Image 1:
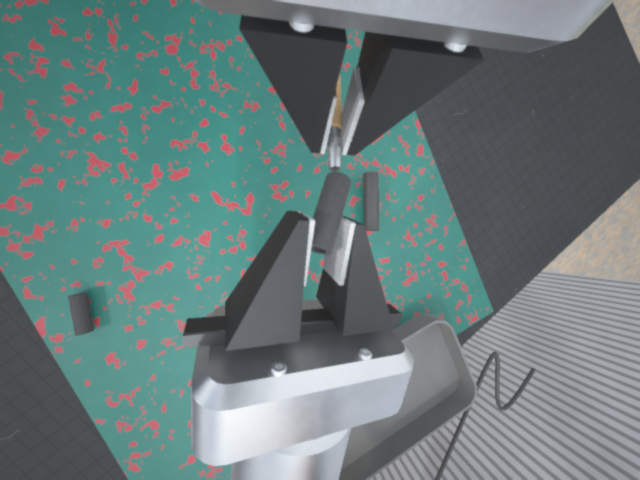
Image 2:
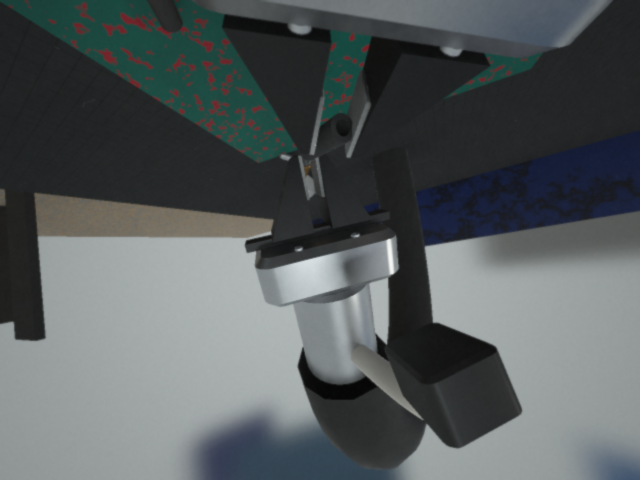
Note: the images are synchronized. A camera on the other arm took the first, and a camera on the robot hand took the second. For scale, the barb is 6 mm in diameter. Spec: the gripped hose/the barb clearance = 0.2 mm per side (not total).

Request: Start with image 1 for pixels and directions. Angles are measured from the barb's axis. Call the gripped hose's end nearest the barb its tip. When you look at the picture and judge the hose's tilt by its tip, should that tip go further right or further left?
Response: The tip should go further left.

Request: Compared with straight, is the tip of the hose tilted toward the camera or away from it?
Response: The tip is tilted 11° away from the camera.

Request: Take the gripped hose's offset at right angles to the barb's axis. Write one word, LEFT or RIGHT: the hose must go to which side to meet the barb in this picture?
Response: LEFT

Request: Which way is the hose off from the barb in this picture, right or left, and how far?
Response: Right, 1.4 mm

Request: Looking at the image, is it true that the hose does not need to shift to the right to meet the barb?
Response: Yes
